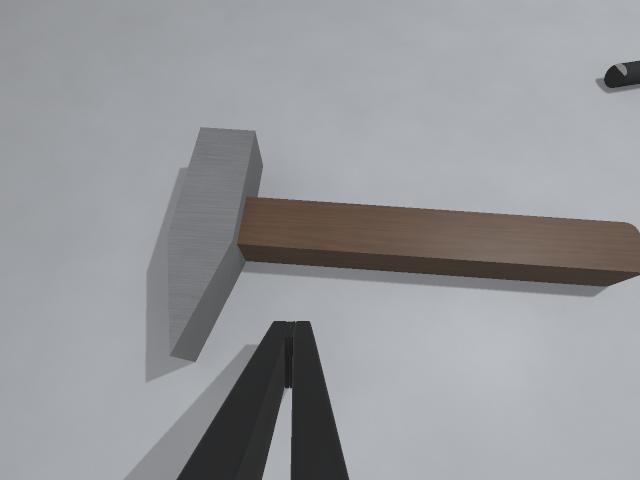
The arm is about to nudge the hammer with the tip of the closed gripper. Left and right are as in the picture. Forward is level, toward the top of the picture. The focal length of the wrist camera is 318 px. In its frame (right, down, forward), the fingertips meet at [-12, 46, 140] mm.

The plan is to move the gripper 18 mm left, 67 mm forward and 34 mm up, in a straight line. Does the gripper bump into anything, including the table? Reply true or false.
false

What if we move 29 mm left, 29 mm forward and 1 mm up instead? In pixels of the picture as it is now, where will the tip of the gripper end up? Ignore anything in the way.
[232, 280]

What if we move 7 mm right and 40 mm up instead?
[305, 329]

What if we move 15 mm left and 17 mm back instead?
[254, 386]

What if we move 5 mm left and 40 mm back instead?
[275, 452]

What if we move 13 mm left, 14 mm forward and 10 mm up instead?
[261, 306]
